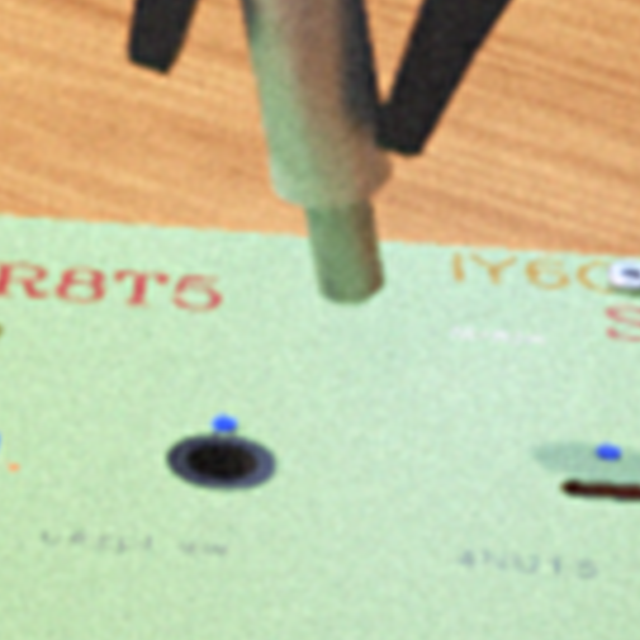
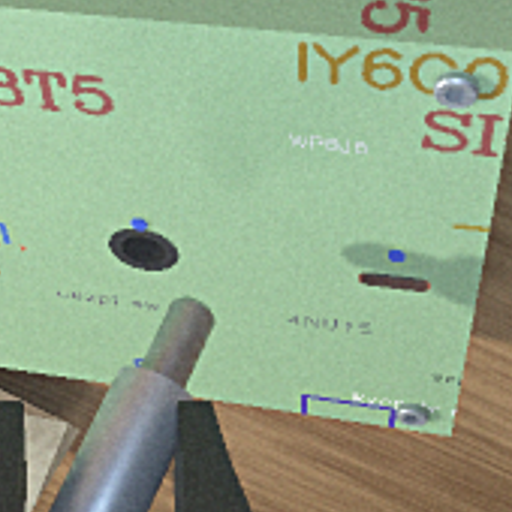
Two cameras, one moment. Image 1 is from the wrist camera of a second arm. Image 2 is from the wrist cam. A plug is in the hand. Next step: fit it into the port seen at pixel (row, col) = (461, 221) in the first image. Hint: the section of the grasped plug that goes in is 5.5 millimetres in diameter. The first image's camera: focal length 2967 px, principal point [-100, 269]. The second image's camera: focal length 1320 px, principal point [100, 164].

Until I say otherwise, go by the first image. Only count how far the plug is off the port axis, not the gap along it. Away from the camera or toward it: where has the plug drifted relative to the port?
Away from it
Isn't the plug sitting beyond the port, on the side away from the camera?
Yes
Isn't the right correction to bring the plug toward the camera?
Yes
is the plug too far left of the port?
no
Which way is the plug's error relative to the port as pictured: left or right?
Right
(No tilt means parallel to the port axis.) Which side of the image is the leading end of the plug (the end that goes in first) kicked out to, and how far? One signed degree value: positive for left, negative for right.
-13°
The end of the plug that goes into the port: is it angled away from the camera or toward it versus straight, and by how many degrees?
Away from the camera, 5°
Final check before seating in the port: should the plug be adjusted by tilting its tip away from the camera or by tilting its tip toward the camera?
It should be adjusted by tilting its tip 5° toward the camera.
